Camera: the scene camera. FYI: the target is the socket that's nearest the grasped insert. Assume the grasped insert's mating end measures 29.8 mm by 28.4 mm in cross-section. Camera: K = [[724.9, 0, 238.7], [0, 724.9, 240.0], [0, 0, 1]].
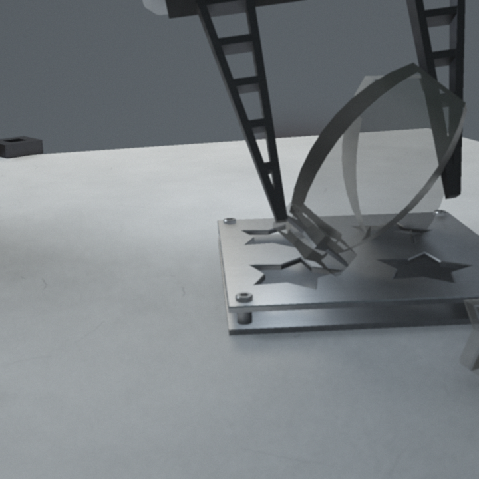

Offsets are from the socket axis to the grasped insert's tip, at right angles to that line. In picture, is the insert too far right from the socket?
Yes
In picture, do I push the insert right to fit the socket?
No
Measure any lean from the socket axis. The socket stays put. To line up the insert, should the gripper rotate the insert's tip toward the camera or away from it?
Rotate the tip 4° away from the camera.
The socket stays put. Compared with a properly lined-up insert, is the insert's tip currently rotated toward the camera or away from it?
The tip is rotated 4° toward the camera.
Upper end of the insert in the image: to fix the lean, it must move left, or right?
left
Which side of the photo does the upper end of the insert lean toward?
The right.
